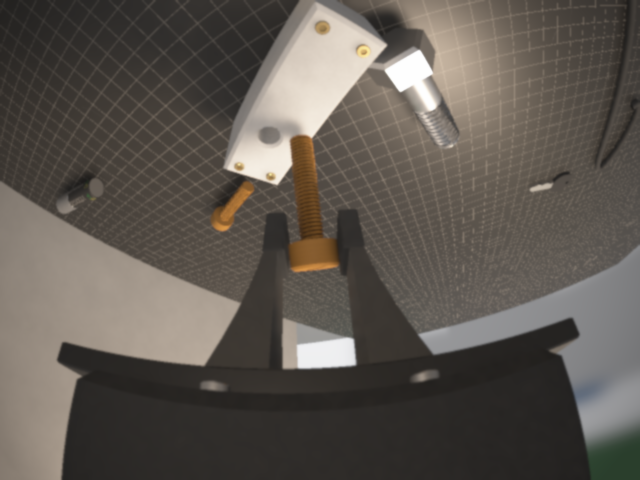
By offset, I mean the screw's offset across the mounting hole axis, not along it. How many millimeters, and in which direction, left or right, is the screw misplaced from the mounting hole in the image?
11.3 mm, right

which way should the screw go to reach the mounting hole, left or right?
left

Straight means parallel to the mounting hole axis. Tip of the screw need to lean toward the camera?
No

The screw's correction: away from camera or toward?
Away from the camera.

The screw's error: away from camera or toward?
Toward the camera.

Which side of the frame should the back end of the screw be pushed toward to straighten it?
Left
